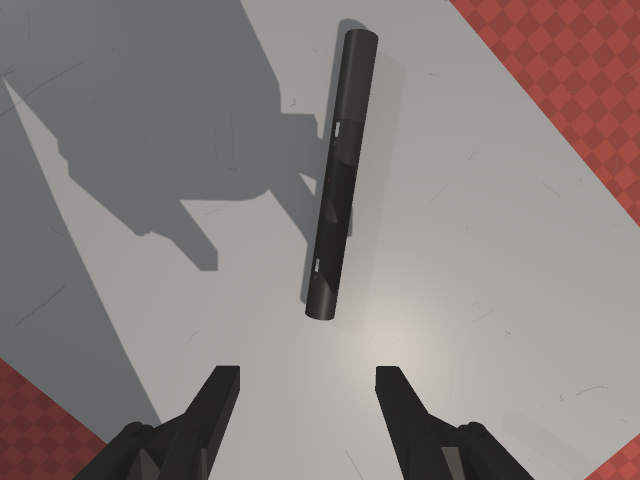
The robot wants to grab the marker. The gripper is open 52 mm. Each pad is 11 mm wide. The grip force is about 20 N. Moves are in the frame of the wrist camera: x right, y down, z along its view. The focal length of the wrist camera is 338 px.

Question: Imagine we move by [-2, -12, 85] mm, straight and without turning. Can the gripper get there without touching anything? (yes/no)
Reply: no
